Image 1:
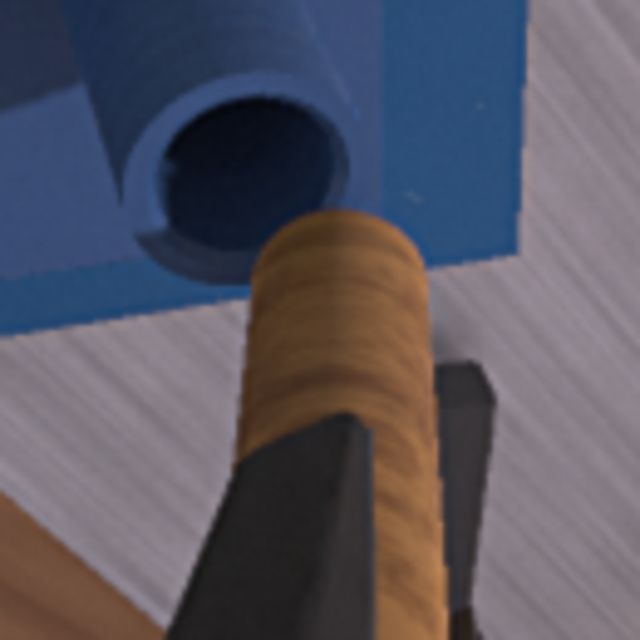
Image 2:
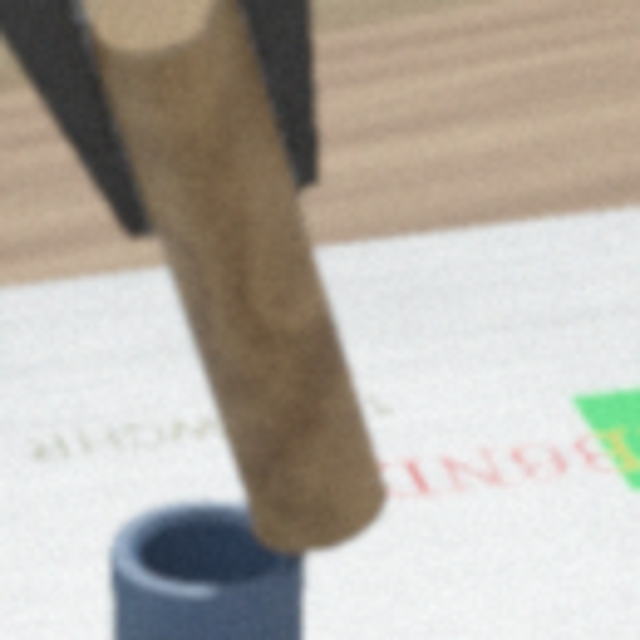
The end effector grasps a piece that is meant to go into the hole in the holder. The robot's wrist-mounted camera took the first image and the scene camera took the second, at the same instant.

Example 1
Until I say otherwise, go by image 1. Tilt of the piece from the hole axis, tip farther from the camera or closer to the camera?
Farther
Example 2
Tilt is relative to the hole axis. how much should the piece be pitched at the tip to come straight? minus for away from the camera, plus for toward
+15°
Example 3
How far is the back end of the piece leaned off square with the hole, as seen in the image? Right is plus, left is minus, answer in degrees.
-11°
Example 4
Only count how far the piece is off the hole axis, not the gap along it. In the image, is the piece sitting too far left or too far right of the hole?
Right
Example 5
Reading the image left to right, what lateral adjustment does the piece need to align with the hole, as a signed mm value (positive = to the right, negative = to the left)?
-3.6 mm
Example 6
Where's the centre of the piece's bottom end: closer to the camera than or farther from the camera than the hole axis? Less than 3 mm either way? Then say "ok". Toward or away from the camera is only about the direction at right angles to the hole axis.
Farther
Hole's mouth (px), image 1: (248, 182)
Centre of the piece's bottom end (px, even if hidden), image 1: (339, 285)
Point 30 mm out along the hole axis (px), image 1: (342, 422)
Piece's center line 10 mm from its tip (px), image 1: (338, 343)
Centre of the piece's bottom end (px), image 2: (322, 512)
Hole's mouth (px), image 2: (208, 546)
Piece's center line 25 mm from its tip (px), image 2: (262, 324)
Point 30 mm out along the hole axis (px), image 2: (210, 281)
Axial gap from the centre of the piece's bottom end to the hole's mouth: 2.1 mm
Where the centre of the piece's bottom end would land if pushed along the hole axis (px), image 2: (322, 530)
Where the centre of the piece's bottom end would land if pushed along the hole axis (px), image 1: (333, 270)
